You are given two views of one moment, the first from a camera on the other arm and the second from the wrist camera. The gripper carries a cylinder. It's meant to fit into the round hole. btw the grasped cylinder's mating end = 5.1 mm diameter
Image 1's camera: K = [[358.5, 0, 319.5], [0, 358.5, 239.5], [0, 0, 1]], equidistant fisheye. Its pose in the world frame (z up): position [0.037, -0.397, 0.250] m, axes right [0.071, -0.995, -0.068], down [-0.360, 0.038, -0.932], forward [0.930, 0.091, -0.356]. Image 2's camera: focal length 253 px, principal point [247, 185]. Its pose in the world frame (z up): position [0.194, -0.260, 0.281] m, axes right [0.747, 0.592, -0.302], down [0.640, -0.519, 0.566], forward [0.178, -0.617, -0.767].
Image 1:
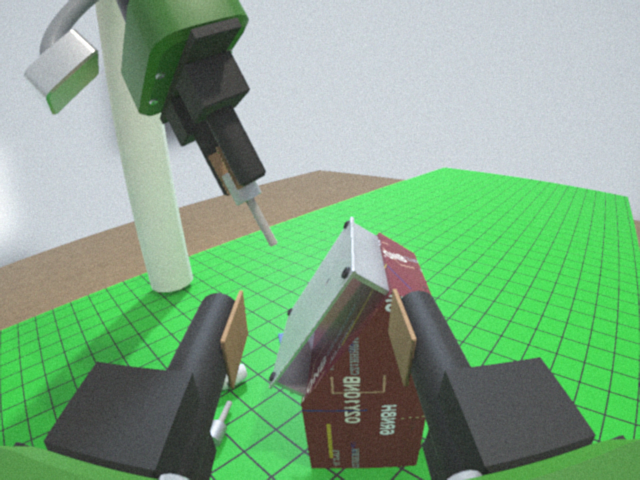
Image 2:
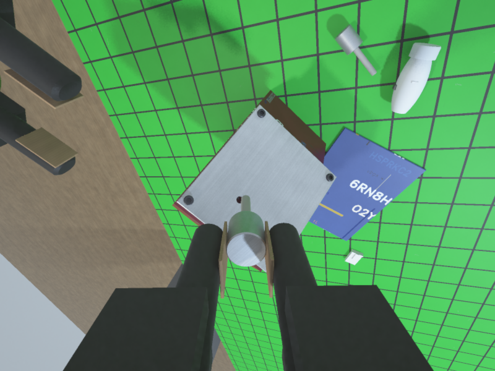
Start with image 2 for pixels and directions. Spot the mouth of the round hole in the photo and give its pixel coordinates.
[239, 199]
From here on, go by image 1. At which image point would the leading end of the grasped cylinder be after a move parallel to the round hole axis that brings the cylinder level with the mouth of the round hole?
[332, 277]
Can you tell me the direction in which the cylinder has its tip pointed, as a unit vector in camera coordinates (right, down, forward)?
[0.45, 0.87, 0.22]
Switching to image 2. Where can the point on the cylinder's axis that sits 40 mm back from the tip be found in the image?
[246, 238]
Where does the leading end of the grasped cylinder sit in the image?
[245, 198]
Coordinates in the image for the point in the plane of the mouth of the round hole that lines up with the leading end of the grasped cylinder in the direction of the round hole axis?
[228, 202]
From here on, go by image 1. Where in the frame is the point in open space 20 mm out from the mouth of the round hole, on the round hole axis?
[298, 266]
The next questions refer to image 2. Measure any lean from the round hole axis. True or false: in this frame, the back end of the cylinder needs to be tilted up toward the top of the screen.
True
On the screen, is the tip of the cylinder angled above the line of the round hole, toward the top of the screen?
Yes
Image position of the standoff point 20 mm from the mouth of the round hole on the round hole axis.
[249, 197]
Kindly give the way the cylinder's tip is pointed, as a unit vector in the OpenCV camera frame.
[-0.01, -0.36, 0.93]
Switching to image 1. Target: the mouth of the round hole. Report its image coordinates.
[327, 282]
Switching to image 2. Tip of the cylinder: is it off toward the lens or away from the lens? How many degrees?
Away from the lens, 24°
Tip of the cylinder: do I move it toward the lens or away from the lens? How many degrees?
Toward the lens, 24°
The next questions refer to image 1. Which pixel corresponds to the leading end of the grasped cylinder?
[274, 245]
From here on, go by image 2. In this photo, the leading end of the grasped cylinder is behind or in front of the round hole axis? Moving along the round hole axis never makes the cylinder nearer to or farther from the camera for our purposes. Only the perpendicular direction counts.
In front
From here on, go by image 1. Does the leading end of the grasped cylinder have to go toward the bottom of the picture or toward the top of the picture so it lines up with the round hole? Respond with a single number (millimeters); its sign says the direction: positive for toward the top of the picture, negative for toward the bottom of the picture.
-4.0
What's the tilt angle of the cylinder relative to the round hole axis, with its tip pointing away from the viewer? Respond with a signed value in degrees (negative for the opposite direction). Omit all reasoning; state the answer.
11
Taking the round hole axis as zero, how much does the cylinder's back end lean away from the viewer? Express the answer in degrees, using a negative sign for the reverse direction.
-11
